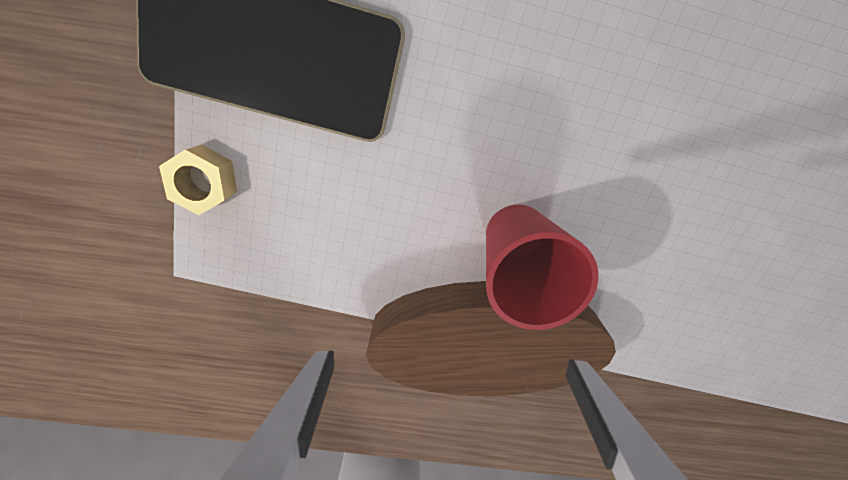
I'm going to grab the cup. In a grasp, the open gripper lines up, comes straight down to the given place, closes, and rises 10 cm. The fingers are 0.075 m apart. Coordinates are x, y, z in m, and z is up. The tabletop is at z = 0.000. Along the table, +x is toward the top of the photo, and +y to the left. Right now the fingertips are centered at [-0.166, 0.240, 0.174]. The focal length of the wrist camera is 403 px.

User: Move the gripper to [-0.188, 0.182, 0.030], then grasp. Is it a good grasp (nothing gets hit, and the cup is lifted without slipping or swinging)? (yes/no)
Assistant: yes
